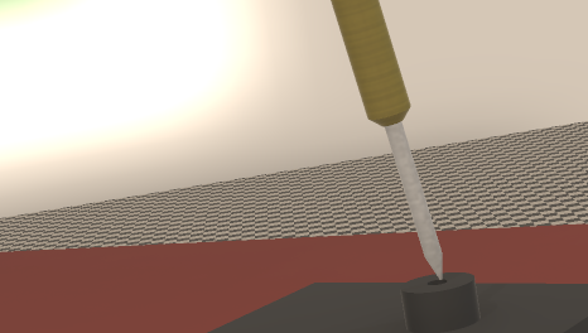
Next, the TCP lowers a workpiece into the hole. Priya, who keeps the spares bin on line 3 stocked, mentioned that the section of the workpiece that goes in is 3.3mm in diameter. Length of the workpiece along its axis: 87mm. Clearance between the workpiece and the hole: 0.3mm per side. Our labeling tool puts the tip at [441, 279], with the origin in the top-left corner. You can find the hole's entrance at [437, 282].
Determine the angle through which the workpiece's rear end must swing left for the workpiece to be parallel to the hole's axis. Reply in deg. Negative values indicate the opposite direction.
-8.1
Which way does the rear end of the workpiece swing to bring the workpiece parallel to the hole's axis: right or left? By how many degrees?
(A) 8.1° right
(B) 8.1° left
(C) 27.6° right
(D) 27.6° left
A
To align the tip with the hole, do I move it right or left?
left
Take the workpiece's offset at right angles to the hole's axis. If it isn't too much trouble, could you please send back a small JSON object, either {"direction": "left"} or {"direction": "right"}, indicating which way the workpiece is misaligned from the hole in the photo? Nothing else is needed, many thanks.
{"direction": "right"}
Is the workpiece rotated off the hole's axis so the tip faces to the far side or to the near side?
far side
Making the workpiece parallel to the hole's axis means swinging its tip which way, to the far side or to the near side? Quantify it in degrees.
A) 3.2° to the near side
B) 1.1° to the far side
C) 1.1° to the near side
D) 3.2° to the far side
A
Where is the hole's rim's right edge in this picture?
[447, 280]
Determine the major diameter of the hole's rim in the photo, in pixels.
21 px
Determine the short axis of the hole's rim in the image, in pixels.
5 px
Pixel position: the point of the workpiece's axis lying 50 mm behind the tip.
[361, 22]
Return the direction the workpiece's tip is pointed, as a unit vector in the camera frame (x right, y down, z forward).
[0.28, 0.93, 0.25]
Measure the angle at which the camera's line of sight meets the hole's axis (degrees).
76.5°
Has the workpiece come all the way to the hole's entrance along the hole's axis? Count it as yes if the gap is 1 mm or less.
yes
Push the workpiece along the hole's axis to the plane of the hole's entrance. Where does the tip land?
[441, 282]
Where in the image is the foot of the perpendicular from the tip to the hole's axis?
[436, 279]
